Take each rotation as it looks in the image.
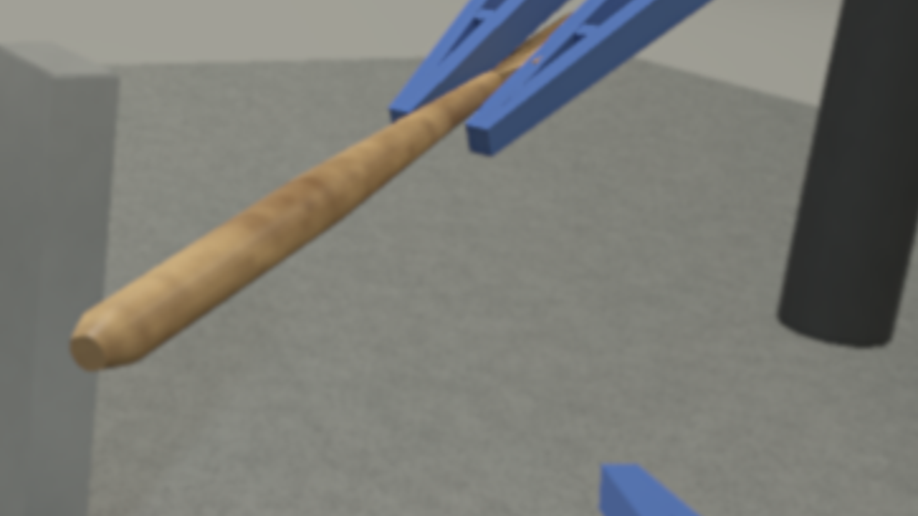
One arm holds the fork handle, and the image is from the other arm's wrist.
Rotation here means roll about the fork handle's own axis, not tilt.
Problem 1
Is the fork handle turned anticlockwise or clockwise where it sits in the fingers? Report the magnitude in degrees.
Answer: 27 deg anticlockwise
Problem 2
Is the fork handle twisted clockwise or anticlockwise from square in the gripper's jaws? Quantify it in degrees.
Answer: 27 deg anticlockwise
